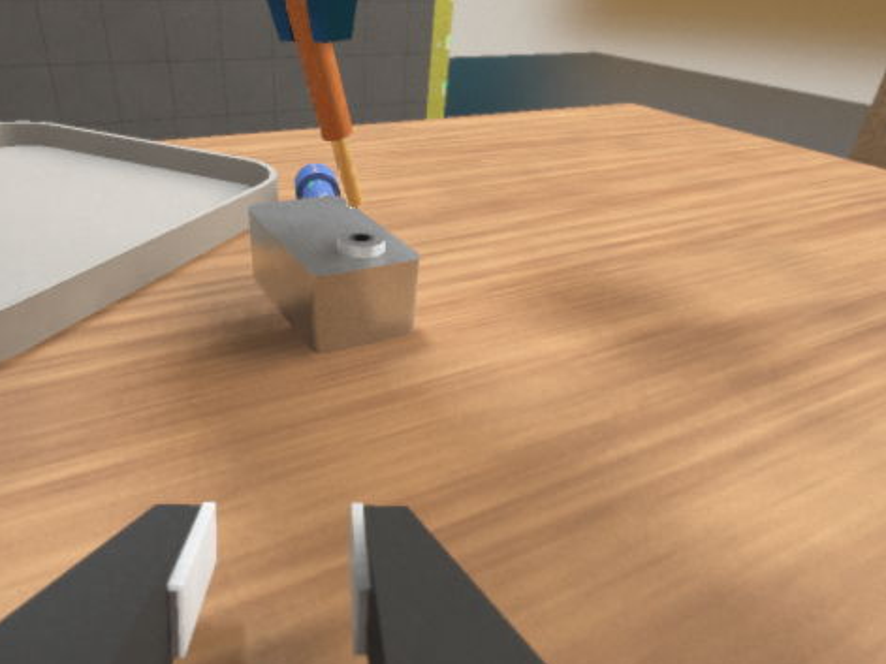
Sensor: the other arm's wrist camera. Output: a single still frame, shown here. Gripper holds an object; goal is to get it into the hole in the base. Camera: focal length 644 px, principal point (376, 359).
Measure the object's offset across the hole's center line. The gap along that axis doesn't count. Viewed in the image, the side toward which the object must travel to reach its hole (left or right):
Right

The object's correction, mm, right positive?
1.6 mm

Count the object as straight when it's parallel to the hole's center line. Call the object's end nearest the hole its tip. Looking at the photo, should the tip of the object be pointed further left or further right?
It should be pointed further left.

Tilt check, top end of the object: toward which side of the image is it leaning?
Left

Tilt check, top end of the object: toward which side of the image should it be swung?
Right

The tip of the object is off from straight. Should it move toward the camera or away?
toward

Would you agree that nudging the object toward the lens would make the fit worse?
Yes
